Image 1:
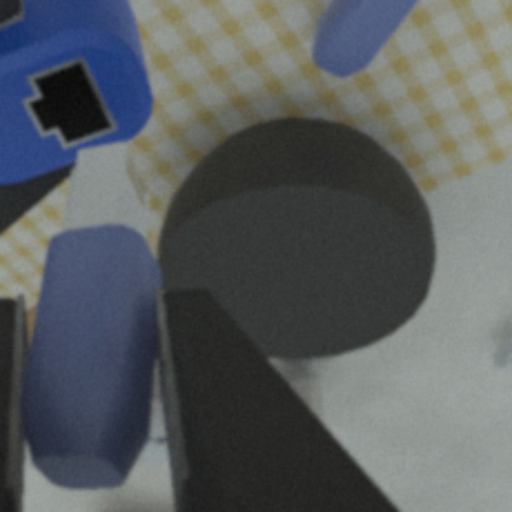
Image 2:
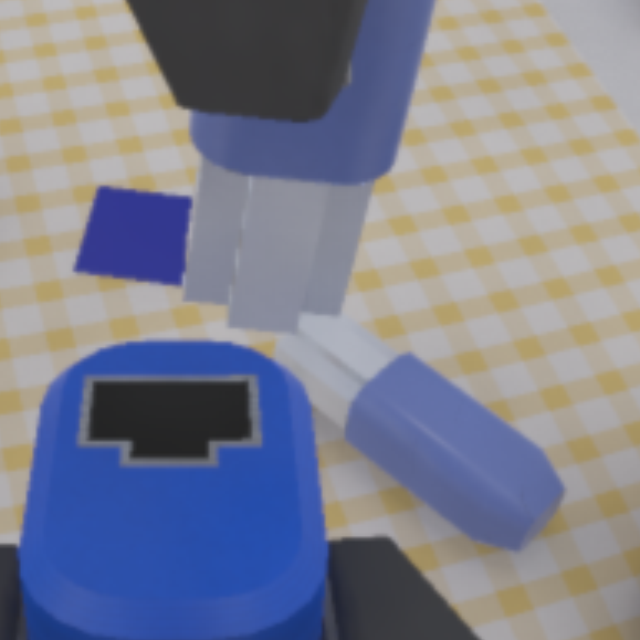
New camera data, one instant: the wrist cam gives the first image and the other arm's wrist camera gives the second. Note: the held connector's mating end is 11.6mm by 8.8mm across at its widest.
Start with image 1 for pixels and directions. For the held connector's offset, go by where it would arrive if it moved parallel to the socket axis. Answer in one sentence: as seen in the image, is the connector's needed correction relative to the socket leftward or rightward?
Its needed correction is leftward.

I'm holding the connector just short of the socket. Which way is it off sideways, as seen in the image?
Right.

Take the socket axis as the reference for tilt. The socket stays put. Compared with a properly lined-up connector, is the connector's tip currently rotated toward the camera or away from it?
The tip is rotated 10° toward the camera.

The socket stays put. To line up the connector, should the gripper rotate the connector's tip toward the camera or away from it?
Rotate the tip 10° away from the camera.

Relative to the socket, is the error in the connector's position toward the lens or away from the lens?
Away from the lens

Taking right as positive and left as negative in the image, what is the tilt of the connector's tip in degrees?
10°

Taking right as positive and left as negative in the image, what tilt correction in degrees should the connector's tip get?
-10°

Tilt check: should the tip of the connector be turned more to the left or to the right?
left
